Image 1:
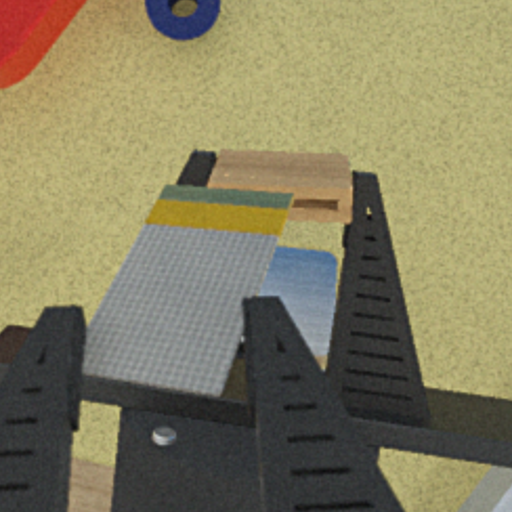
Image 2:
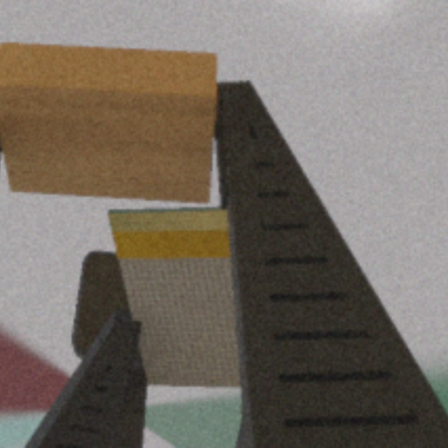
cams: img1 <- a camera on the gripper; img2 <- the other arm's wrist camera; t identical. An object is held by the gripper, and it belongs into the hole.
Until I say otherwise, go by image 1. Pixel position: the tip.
[228, 191]

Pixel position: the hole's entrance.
[278, 203]

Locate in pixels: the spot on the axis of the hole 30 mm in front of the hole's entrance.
[271, 265]

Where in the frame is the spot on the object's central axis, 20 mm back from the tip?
[188, 275]

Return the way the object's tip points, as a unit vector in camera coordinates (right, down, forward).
[0.30, -0.63, 0.72]

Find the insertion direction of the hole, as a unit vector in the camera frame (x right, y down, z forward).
[0.10, -0.32, 0.94]

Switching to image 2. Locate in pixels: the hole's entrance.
[111, 176]

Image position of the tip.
[168, 209]

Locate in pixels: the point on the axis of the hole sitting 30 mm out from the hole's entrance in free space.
[118, 278]

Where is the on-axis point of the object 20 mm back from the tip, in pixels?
[187, 301]

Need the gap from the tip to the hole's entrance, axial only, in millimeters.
26.7 mm

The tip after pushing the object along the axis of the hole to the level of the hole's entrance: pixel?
[168, 115]

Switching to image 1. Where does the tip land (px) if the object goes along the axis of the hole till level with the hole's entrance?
[241, 146]

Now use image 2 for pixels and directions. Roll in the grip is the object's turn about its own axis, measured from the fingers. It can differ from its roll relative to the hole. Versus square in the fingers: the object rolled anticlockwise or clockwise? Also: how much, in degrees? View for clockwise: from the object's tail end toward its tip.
anticlockwise, 10°

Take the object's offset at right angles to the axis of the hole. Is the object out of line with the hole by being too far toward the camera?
No

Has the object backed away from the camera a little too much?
Yes

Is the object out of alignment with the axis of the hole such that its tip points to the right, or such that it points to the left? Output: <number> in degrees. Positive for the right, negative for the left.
-10

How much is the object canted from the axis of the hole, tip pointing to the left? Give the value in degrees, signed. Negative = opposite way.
+10

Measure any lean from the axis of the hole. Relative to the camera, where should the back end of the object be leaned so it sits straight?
Away from the camera

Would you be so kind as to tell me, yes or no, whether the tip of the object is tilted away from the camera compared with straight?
Yes

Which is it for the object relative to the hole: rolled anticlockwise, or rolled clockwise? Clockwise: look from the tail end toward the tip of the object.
anticlockwise

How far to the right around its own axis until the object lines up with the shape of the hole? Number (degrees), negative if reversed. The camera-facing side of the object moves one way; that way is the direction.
+6
